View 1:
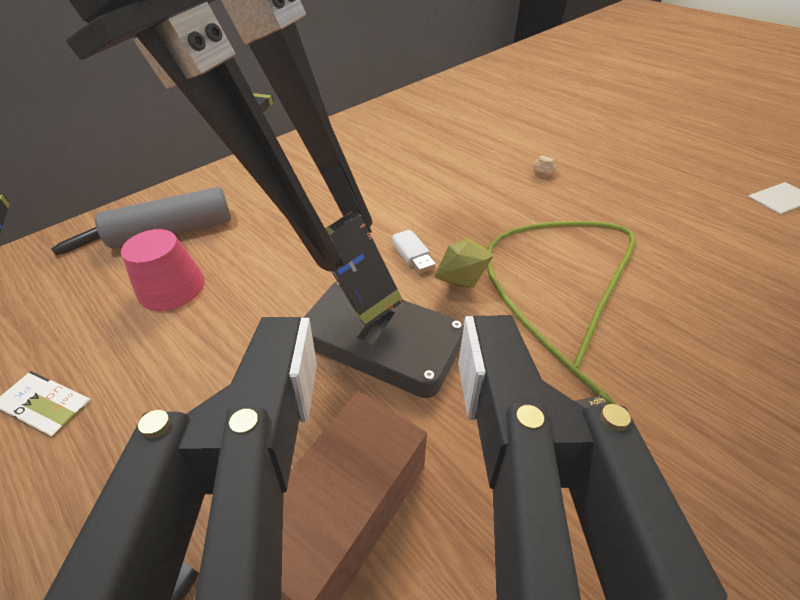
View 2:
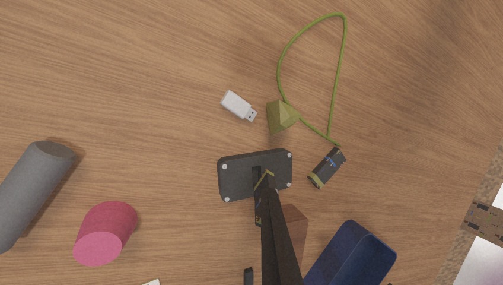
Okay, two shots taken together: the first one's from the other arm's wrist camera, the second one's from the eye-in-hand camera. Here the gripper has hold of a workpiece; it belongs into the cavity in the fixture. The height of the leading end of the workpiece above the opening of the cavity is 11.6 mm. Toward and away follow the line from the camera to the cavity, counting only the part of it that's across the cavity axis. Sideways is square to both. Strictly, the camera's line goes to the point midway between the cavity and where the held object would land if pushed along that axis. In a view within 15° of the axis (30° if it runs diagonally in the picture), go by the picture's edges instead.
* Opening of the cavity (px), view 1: (376, 324)

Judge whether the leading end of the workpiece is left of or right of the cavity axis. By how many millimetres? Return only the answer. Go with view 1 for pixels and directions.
Right, 3.8 mm

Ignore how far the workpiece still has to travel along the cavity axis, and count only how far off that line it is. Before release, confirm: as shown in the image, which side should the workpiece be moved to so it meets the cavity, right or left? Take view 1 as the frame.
Left
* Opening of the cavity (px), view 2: (256, 177)
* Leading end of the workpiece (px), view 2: (263, 179)

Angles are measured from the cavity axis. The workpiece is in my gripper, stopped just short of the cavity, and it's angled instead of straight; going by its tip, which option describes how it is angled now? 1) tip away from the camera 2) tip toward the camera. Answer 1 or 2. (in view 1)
2

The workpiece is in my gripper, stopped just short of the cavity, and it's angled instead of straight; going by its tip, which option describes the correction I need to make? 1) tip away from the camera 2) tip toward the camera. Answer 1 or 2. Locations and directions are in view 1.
1
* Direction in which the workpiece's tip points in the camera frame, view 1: [0.36, 0.72, 0.59]
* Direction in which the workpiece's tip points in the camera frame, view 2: [0.00, -0.32, 0.95]
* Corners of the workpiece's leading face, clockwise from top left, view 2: (266, 168), (273, 172), (261, 189), (254, 186)
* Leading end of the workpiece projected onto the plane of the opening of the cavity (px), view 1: (382, 324)
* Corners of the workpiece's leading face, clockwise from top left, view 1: (360, 320), (396, 295), (403, 301), (367, 327)
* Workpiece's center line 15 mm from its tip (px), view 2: (264, 186)
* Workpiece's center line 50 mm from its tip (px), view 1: (343, 240)
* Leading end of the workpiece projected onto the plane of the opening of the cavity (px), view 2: (259, 175)

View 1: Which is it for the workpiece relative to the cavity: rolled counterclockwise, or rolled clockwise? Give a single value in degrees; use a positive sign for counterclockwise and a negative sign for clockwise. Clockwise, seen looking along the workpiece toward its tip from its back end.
-31

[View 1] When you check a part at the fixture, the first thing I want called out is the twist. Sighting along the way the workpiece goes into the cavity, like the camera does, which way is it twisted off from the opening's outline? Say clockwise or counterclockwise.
clockwise
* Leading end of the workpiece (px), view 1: (382, 311)

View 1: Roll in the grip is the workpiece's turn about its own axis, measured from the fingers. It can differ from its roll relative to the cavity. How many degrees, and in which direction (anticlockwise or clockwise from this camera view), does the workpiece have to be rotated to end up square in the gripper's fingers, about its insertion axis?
31°, anticlockwise

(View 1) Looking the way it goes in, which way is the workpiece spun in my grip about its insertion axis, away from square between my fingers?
Clockwise

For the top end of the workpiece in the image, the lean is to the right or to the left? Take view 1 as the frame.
left
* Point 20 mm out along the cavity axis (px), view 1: (374, 301)
